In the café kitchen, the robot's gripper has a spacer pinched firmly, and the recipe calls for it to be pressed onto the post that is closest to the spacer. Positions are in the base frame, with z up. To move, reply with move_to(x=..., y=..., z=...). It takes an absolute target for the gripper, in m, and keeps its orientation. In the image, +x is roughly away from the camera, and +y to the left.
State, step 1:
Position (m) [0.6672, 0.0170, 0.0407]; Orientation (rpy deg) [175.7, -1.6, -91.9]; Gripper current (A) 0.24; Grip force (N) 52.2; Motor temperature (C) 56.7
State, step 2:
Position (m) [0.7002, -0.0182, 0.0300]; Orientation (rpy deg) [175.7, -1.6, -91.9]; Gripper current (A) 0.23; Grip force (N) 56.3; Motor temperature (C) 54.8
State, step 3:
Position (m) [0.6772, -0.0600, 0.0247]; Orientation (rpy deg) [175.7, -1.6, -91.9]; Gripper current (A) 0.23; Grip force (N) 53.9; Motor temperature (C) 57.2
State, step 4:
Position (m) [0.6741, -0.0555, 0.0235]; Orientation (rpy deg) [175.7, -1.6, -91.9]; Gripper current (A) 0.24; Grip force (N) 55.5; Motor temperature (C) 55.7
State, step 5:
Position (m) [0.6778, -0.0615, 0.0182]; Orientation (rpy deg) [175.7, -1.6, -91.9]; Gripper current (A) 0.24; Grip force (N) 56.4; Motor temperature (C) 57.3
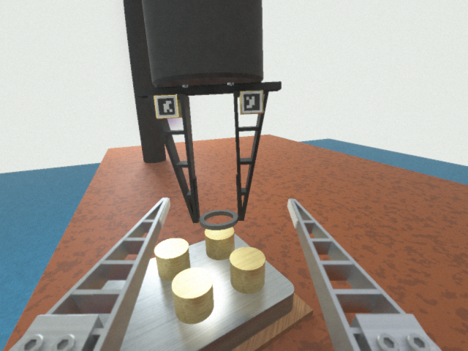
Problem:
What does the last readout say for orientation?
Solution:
[175.7, -1.6, -91.9]
